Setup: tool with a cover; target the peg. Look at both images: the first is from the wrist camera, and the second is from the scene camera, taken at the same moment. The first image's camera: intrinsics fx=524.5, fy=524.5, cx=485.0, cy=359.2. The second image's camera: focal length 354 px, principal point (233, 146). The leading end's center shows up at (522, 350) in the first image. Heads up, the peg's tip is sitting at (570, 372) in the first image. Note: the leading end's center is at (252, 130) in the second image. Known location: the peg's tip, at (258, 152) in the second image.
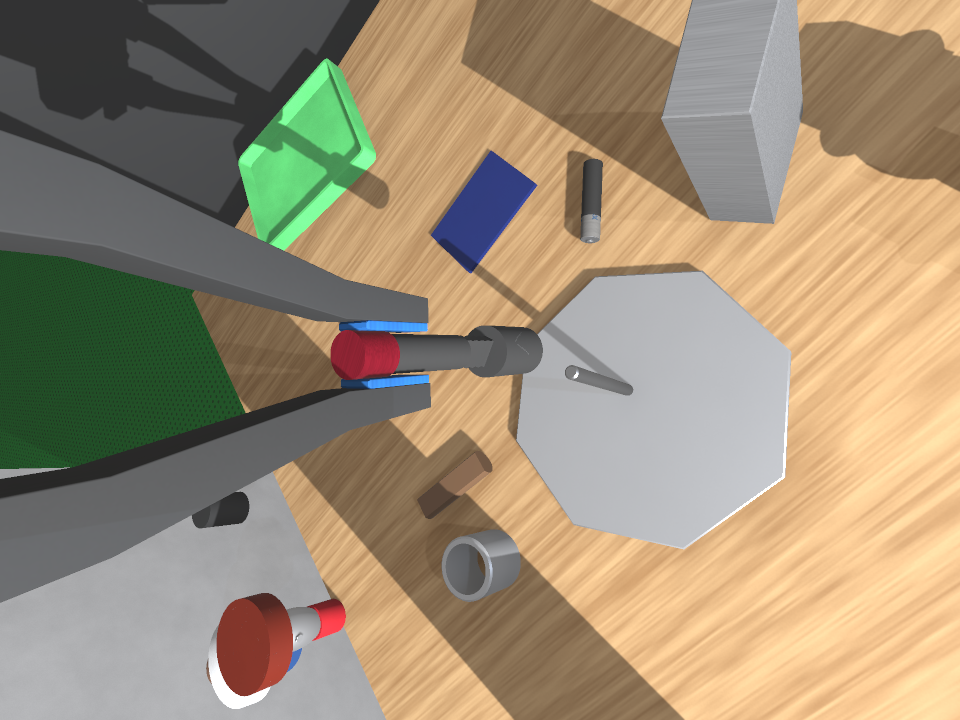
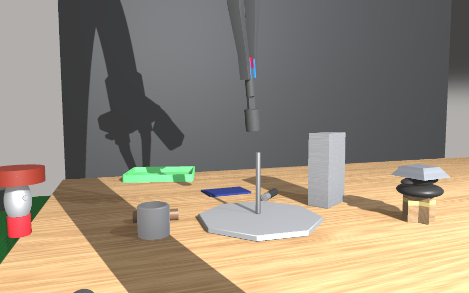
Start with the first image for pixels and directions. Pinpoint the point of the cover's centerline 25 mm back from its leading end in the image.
(483, 351)

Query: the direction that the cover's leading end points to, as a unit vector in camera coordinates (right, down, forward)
[0.54, -0.03, 0.84]

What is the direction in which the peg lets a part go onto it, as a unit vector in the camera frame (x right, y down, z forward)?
[0.54, 0.14, 0.83]

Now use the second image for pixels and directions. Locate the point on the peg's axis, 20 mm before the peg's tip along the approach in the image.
(258, 134)

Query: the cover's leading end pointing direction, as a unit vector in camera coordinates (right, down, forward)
[0.08, 0.97, 0.23]

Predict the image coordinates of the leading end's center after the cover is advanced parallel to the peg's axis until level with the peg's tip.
(252, 151)

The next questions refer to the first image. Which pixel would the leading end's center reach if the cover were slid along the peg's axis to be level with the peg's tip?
(551, 360)

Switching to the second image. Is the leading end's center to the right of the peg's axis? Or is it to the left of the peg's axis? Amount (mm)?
6 mm left

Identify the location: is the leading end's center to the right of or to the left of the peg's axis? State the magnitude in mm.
6 mm left

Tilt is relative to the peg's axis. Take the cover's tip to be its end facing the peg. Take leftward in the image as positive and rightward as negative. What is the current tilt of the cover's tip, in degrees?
-4°

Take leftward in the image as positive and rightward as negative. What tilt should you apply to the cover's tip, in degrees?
4°

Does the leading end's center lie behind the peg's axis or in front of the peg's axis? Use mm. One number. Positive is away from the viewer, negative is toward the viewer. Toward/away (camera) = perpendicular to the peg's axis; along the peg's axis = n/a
8

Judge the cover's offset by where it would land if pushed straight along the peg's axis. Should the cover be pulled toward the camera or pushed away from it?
pulled

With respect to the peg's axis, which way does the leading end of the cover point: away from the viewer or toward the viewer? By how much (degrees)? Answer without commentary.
9 degrees away

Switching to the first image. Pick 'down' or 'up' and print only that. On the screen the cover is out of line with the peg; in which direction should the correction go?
down

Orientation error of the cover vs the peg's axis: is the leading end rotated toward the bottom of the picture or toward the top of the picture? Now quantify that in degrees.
10 degrees up

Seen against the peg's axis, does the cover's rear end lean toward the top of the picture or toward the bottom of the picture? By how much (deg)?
10 degrees down
